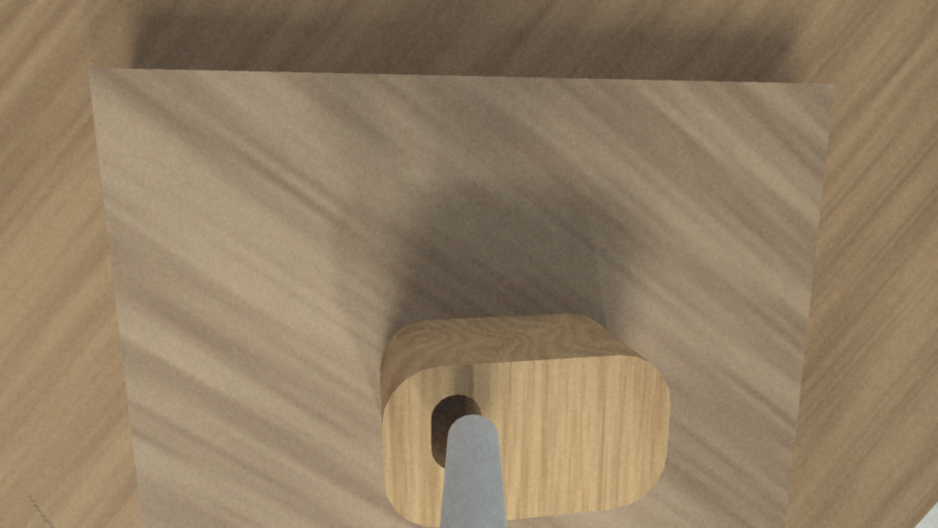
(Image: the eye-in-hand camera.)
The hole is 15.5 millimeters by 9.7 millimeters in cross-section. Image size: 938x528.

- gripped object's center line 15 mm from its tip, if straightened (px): (489, 500)
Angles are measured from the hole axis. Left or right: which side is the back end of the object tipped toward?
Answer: Left
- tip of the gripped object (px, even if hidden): (473, 451)
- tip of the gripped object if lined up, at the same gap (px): (462, 453)
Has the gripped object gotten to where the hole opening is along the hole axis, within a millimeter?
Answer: no
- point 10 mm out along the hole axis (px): (464, 459)
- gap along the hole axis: 7.9 mm
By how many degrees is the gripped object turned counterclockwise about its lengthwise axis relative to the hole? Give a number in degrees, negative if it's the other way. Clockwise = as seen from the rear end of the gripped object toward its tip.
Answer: 0
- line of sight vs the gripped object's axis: 29 degrees
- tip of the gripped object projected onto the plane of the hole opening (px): (466, 431)
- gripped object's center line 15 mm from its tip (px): (473, 502)
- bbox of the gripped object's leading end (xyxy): [451, 416, 495, 485]
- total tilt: 10 degrees
